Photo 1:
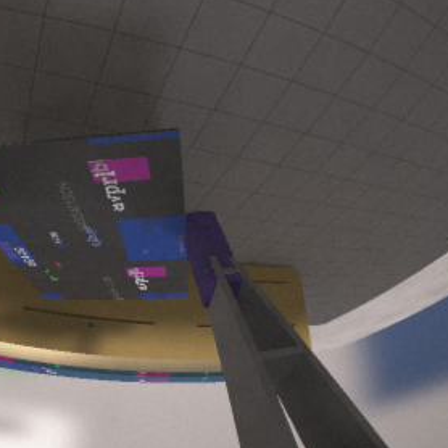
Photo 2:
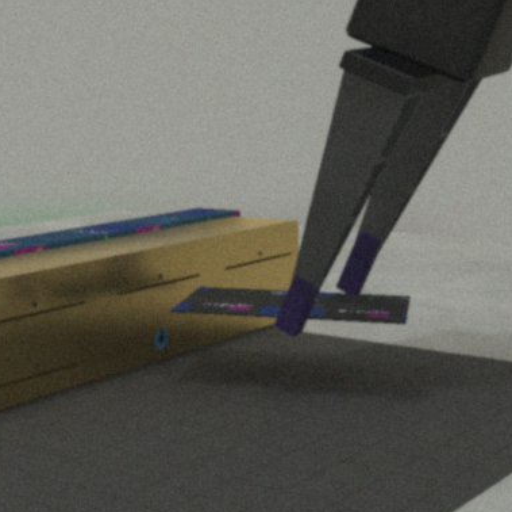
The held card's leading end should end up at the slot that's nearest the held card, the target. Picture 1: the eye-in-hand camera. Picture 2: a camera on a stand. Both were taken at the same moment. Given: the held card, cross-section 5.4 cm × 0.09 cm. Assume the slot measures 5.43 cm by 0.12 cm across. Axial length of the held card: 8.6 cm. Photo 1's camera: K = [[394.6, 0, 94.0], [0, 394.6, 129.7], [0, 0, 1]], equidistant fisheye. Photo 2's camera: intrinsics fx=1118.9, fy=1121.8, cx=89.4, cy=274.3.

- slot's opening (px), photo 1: (91, 317)
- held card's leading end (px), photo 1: (114, 298)
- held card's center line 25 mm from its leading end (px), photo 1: (101, 271)
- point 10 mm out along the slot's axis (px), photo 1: (97, 311)
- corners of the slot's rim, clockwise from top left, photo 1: (26, 306), (153, 321), (153, 324), (26, 309)
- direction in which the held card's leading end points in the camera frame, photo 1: [0.21, 0.69, 0.69]
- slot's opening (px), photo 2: (160, 284)
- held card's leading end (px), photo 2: (185, 298)
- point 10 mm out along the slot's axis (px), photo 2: (179, 286)
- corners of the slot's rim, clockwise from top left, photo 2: (118, 292), (198, 273), (198, 276), (119, 295)
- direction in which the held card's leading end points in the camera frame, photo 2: [-0.95, -0.04, 0.30]
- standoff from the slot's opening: 16.8 mm
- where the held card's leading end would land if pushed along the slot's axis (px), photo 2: (153, 294)
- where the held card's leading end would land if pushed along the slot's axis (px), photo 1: (103, 310)
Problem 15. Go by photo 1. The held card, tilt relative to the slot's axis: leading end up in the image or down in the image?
down
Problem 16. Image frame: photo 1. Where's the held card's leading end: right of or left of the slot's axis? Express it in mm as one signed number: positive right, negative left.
4.9
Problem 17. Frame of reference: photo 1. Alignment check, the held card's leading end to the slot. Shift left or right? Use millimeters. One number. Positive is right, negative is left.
-4.9
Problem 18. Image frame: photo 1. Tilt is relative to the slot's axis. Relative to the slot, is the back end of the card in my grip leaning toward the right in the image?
No
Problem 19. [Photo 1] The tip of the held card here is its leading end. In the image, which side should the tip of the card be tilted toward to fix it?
Left
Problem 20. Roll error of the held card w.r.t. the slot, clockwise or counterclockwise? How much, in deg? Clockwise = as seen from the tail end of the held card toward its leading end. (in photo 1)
1° clockwise
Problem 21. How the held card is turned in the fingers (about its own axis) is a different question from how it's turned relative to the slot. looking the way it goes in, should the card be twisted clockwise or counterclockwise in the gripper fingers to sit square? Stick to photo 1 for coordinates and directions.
counterclockwise
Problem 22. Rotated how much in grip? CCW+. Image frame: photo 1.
-4°
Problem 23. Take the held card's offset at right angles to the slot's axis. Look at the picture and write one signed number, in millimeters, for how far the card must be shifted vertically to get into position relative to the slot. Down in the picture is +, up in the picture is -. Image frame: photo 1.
+3.2 mm
